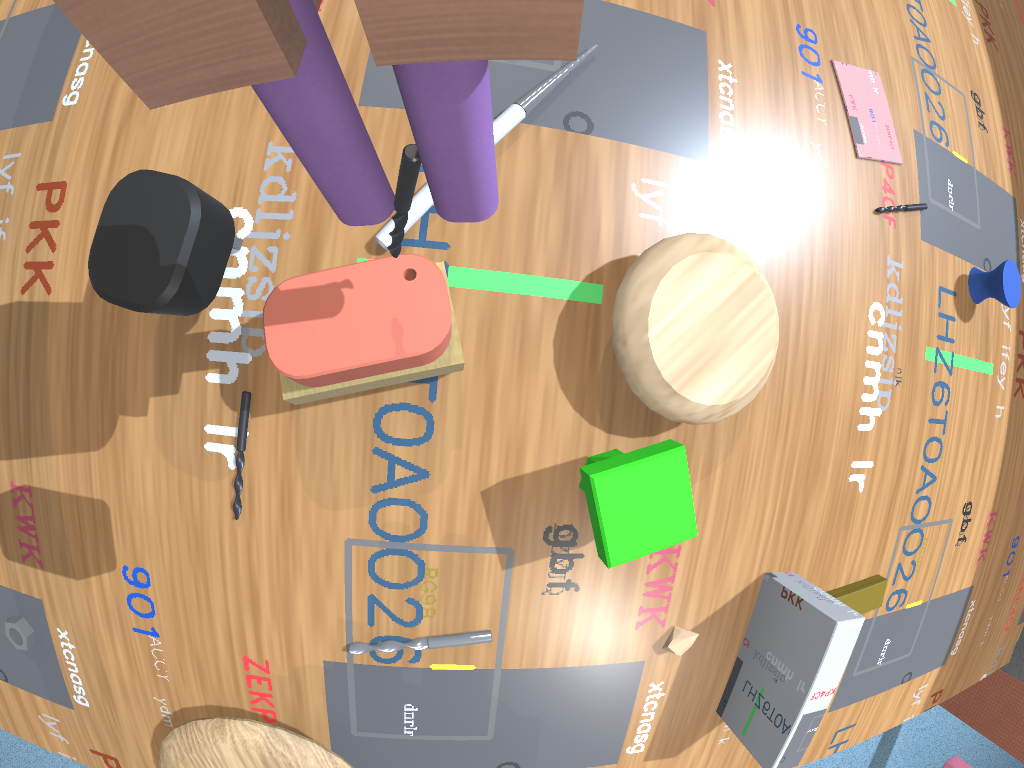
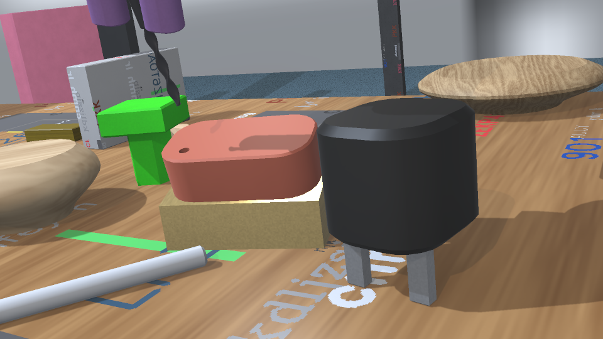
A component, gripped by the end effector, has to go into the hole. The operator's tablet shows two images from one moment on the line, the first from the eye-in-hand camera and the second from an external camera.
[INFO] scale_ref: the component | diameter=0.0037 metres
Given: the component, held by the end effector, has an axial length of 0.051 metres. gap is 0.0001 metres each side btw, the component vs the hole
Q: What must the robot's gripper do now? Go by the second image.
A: Tilt the component's tail end 6° right and 8° to the near side, pivoting on its leading end. Move the component 3 mm left and 2 mm to the far side. Then guide it straight in.
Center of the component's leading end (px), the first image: (393, 252)
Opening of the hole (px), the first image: (410, 274)
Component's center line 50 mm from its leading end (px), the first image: (413, 153)
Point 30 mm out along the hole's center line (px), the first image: (401, 231)
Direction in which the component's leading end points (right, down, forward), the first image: [-0.28, 0.11, 0.95]
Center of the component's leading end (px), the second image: (178, 104)
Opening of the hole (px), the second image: (184, 150)
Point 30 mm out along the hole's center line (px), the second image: (160, 73)
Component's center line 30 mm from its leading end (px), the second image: (143, 20)
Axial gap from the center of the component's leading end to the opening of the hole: 18 mm
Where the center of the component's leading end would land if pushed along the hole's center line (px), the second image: (192, 150)
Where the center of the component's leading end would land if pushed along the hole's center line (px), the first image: (399, 276)
